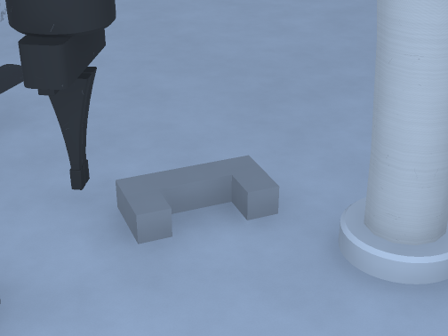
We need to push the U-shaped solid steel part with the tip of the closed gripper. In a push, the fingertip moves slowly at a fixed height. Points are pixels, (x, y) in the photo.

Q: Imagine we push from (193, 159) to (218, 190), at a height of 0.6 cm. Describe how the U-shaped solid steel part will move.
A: It slides, and turns clockwise by about 20° (seen from above).

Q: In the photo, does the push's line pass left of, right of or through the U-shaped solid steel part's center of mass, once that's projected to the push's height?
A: Right of it

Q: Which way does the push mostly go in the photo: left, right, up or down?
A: down
